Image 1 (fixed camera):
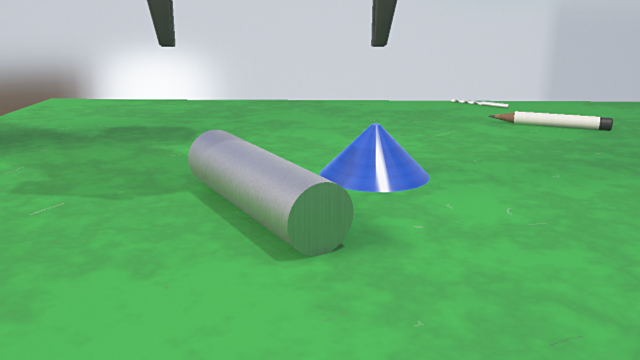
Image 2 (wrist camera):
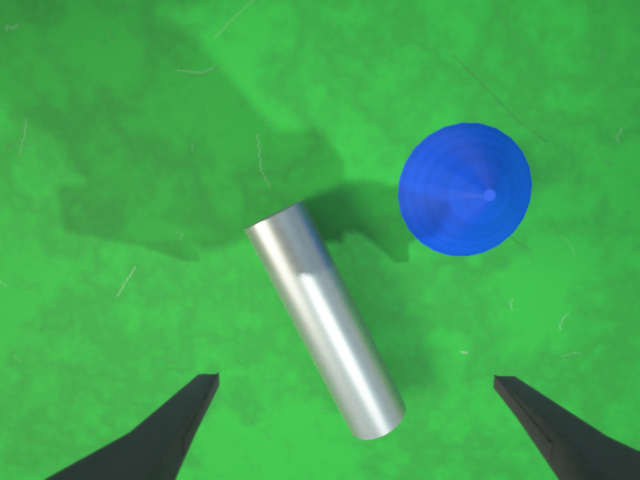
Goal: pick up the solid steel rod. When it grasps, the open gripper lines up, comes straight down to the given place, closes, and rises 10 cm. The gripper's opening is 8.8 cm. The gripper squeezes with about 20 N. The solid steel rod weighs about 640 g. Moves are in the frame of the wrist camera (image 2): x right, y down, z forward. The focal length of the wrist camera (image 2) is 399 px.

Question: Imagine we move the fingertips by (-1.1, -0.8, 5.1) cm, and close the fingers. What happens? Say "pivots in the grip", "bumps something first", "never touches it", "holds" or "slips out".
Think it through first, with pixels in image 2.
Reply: Open fingertips: (222, 320) and (418, 321)
Their height above the table: 2.6 cm
Way in: clear.
The fingers overlap it by 0.4 cm from their tips.
They meet a corner or a slope.
That's too steep for friction to hold.
Answer: slips out

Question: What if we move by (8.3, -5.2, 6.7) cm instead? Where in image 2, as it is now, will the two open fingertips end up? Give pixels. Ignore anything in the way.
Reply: (422, 225) and (603, 225)

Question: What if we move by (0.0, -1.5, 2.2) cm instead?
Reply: (234, 319) and (467, 321)
